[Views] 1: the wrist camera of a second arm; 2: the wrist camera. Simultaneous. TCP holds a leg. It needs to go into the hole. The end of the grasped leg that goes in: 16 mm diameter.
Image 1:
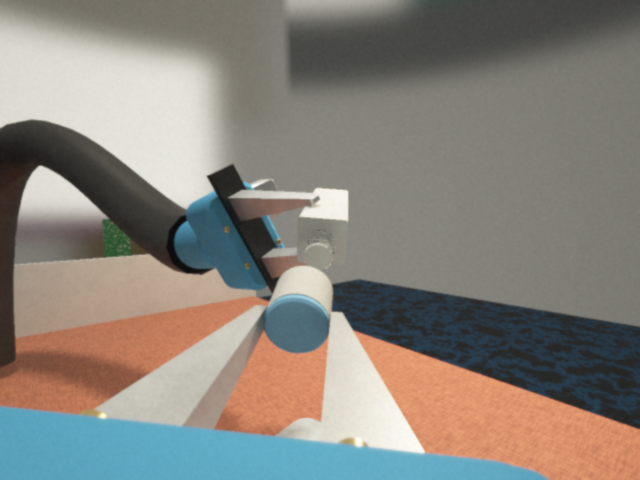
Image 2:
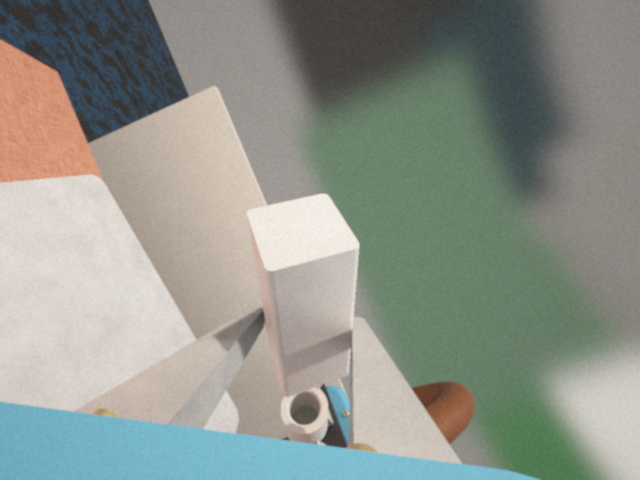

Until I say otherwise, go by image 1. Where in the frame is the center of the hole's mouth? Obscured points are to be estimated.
[304, 291]

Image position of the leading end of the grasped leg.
[317, 257]

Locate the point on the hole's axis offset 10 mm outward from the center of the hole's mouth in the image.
[307, 280]

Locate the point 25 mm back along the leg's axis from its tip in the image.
[322, 239]

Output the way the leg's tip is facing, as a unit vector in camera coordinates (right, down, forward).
[-0.10, 0.38, -0.92]

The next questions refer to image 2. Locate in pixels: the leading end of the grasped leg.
[308, 377]

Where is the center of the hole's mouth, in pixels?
[304, 407]

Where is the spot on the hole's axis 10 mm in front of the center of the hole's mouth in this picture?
[303, 400]

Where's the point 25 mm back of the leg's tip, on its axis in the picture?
[306, 351]

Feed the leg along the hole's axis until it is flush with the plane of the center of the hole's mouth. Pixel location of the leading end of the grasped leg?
[309, 398]

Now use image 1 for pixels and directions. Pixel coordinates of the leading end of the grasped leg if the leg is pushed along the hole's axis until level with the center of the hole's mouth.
[312, 284]

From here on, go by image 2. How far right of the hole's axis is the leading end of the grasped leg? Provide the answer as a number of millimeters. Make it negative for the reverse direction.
3

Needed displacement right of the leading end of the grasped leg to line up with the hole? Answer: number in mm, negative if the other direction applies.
-3

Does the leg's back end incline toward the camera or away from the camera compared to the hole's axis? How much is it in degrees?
1 degree away

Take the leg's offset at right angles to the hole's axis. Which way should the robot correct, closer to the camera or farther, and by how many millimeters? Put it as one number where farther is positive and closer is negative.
-4 mm

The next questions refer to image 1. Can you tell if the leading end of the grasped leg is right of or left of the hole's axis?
Right

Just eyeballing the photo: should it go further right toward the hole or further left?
It should go further left.
